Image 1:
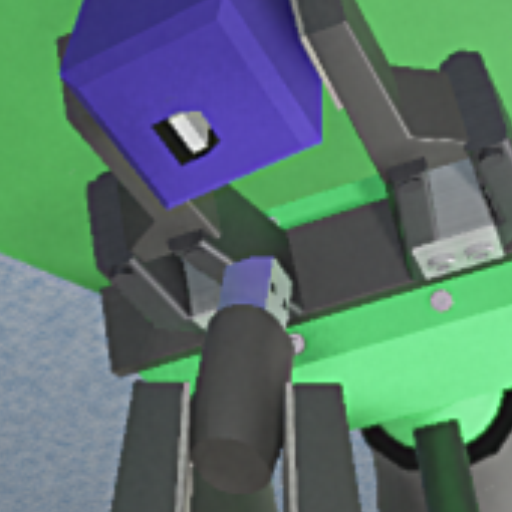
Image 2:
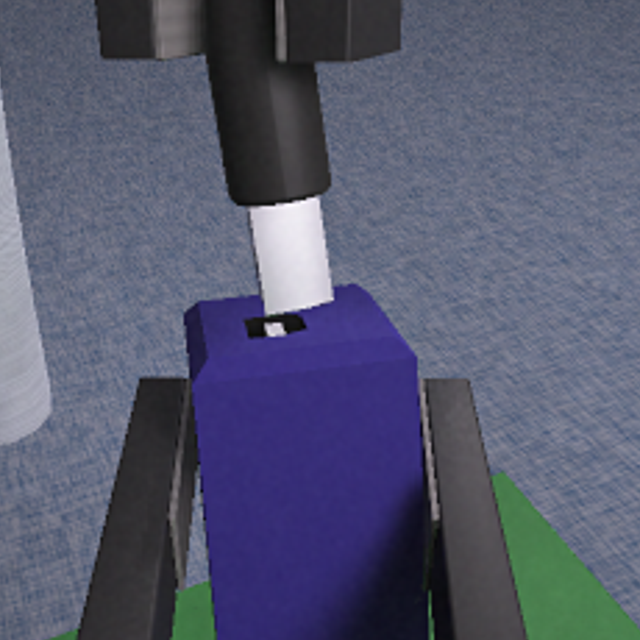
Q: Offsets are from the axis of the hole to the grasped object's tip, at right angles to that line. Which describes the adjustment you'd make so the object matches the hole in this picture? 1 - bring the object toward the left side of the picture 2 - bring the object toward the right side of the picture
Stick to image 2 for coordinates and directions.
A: 1
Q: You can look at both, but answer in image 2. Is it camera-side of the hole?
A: Yes.
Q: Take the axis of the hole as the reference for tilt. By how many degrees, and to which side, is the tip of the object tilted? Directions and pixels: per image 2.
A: 4.2° to the right
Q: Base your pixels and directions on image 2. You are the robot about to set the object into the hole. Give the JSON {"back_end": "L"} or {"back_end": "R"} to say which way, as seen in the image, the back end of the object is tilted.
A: {"back_end": "L"}
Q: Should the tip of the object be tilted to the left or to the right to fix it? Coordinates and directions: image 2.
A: The tip should be tilted to the left.
